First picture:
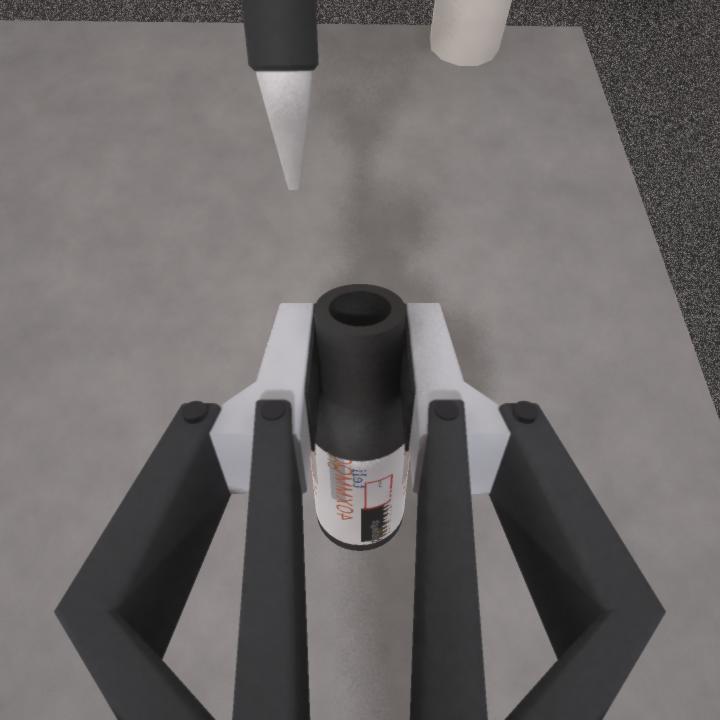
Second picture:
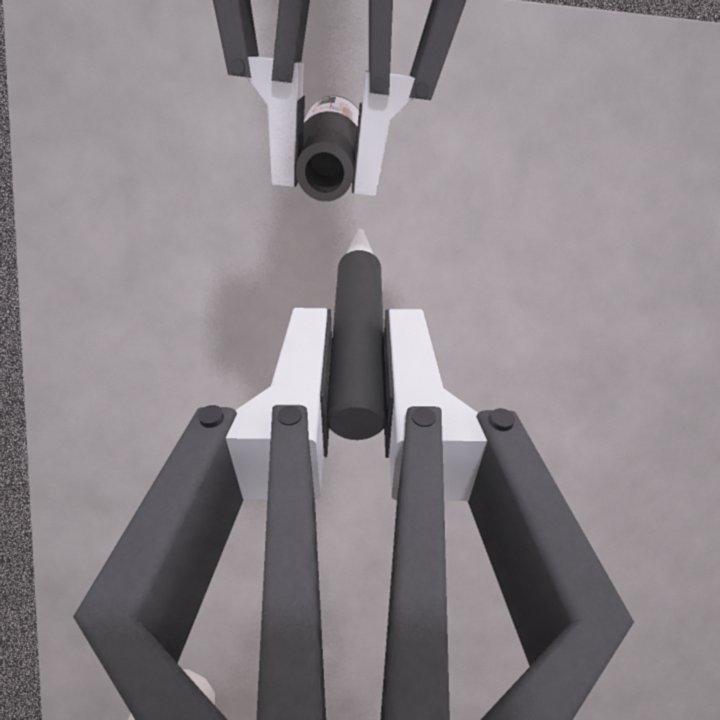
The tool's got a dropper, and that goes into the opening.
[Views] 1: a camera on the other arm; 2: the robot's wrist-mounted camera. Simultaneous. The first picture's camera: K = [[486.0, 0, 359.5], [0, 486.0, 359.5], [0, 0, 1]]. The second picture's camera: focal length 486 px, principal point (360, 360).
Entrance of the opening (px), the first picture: (360, 307)
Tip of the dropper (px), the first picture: (293, 188)
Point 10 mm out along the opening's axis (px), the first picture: (360, 270)
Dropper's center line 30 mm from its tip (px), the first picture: (280, 24)
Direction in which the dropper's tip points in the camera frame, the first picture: [0.01, 0.85, 0.53]
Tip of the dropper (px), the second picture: (360, 231)
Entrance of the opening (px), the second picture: (324, 172)
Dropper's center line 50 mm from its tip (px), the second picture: (358, 322)
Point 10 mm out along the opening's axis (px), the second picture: (322, 180)
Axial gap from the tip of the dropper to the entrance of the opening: 23.6 mm
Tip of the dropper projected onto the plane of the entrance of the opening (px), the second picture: (360, 208)
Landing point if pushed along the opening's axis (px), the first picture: (301, 281)
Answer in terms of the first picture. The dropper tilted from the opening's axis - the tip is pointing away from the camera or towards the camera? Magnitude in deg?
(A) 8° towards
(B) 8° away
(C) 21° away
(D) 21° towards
A
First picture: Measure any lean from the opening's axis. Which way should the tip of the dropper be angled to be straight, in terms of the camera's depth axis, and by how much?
Away from the camera, 8°
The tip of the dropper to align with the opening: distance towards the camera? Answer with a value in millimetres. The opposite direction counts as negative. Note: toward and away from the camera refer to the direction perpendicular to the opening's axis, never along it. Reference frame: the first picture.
13.0
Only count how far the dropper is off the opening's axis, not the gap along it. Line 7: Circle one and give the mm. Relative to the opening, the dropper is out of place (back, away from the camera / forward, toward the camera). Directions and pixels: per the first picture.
Back, away from the camera, 13.0 mm
